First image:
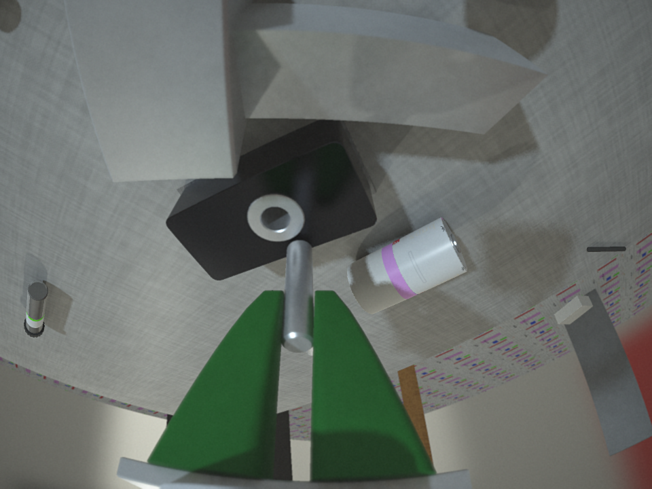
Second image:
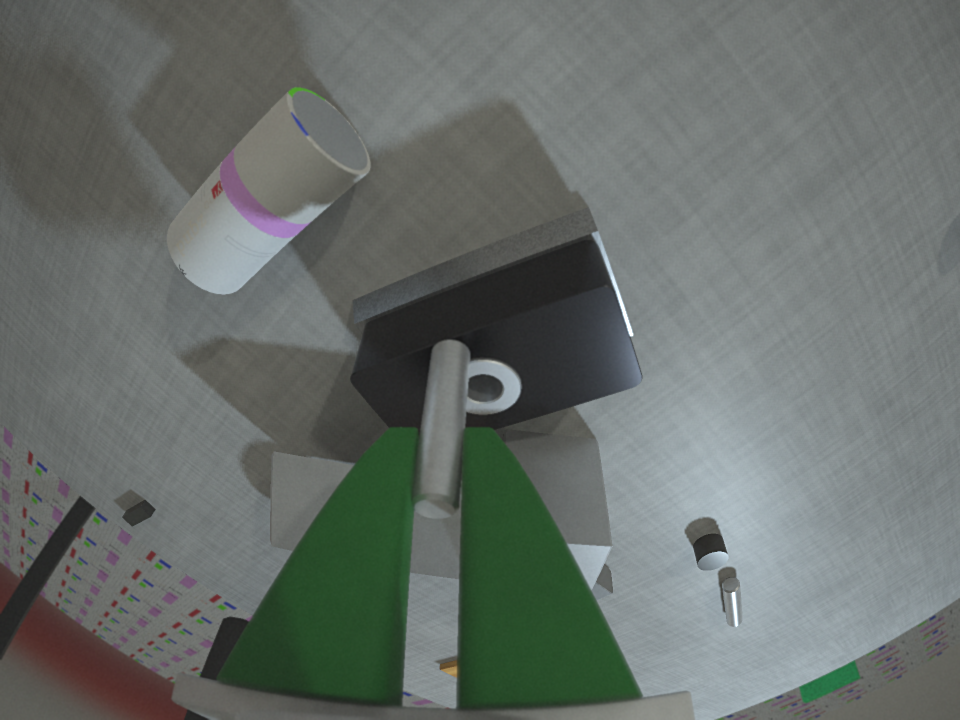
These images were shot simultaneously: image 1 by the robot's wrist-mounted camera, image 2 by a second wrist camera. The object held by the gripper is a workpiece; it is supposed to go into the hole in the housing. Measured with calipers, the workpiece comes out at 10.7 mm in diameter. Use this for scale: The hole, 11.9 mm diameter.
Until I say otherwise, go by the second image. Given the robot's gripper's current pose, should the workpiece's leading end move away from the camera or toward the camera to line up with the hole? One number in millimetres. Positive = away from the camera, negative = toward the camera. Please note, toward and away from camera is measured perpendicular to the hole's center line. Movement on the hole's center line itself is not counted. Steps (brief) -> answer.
The second image: leading end at (451, 351), hole at (483, 389)
The first image: leading end at (299, 249), hole at (275, 219)
Let g be the gap along the axis, d the offset away from the second image's camera, and s the offset to the right in the second image
s ≈ -9.6 mm
In the second image it looks -10.5 mm out along the axis: 0.71 g + 0.71 d + 0.03 s = -10.5
In the first image it looks 10.6 mm out along the axis: 0.6 g - 0.79 d + 0.15 s = 10.6
Solving: g = 0.5 mm, d = -14.9 mm
Answer: 14.9

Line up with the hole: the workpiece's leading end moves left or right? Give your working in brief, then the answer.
Leading end at (451, 351), hole at (483, 389)
Gap along the axis ≈ 0.4 mm
Pushed straight in, it lands at (451, 350)
Its miss has a component of 33.1 px left
Scale that way ≈ 3.44 px/mm
Offset = 33.1 / 3.44 = 9.6 mm
Answer: Right

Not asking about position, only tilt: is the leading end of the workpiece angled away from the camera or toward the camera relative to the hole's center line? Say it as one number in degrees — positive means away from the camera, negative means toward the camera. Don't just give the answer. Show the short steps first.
Leading end at (451, 351)
30 mm back along its center line: (441, 437)
If it were straight, that would be at (445, 434)
The difference has a component of 3.9 px away from the camera
At about 2.66 px/mm, that's 3.9 / 2.66 = 1.5 mm
Its back end leans asin(1.5 / 30) = 3° that way, so its leading end points toward the camera
Answer: -3

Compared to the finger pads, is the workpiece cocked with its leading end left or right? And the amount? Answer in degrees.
2° right

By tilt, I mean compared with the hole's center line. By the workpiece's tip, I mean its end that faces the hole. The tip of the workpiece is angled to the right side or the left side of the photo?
It is angled to the right side.
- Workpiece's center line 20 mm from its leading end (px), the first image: (299, 281)
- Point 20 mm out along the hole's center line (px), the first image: (270, 252)
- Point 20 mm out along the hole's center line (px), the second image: (482, 441)
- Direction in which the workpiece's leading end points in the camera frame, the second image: [0.04, -0.70, 0.71]
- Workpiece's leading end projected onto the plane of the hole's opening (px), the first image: (299, 248)
